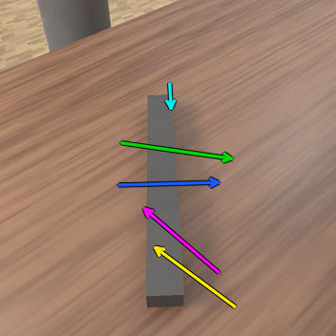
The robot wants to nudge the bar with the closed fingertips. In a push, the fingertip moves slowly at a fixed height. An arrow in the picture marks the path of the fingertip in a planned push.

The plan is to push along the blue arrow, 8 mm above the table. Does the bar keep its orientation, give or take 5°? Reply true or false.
false
